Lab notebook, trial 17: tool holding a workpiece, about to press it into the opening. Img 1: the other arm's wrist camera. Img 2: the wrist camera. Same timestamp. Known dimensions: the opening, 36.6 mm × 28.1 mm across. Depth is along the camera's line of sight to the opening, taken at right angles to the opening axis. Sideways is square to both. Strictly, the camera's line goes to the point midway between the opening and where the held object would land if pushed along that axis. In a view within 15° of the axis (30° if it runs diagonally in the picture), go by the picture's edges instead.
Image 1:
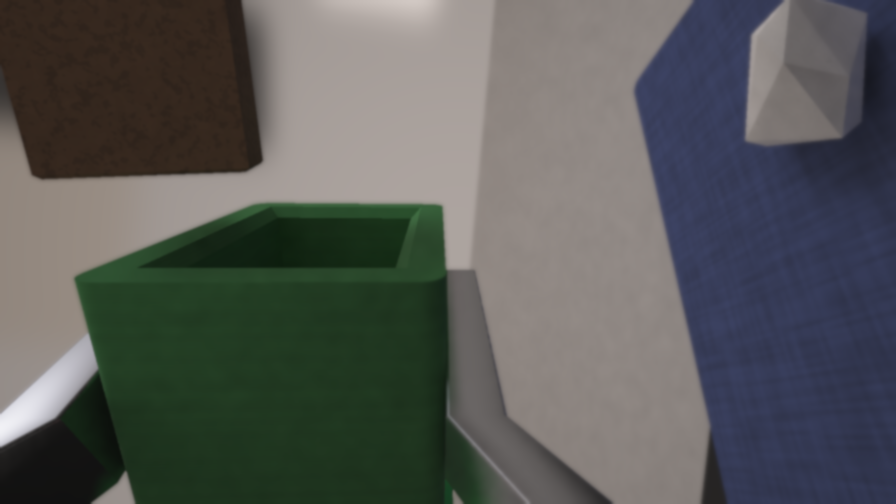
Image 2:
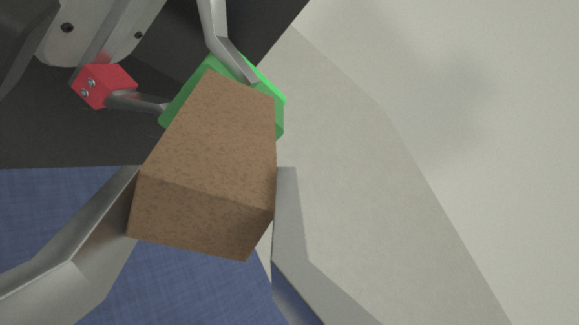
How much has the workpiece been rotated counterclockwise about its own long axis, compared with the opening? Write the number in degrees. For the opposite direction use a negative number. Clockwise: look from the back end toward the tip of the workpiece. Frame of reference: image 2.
+19

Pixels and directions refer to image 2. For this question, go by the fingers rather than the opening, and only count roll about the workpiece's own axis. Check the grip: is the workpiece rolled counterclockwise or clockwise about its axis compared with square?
clockwise

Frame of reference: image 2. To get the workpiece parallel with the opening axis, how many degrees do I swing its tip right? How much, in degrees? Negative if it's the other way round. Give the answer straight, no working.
+2

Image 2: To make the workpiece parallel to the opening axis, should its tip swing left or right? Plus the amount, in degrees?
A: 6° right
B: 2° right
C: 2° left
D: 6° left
B

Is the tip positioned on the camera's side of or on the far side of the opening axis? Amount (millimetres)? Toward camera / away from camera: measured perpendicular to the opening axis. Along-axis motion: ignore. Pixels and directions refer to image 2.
camera's side, 18.9 mm

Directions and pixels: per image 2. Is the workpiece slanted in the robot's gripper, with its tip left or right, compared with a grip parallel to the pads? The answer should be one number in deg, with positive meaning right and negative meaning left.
-4
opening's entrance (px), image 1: (320, 228)
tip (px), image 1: (180, 169)
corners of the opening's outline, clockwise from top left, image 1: (164, 262), (276, 208), (410, 209), (392, 262)
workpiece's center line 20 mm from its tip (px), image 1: (152, 19)
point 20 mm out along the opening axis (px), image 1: (309, 103)
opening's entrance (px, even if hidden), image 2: (222, 126)
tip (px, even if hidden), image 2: (234, 104)
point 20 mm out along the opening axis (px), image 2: (213, 147)
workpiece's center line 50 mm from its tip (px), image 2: (215, 172)
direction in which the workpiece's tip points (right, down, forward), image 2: [-0.08, -0.57, 0.81]
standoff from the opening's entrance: 10.1 mm
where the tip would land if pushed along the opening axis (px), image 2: (237, 95)
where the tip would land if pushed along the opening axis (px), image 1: (192, 235)
